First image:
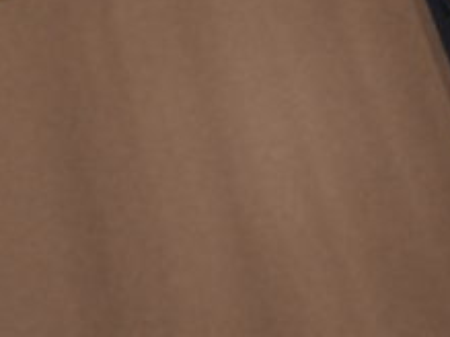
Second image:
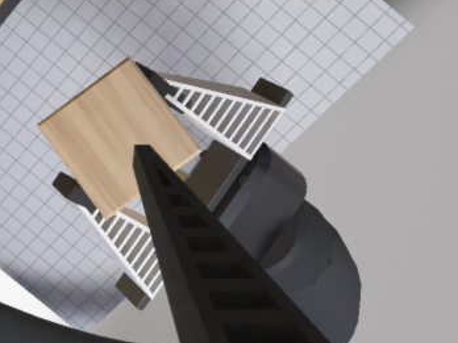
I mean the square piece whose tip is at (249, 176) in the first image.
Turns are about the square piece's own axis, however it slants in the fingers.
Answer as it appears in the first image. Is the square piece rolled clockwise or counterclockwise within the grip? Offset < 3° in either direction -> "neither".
counterclockwise
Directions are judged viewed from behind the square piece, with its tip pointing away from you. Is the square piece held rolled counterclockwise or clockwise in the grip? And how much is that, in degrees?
19° counterclockwise
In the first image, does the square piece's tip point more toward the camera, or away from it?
away
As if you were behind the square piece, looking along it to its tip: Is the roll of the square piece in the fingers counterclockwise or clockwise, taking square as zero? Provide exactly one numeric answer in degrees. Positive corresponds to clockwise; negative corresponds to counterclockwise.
-19
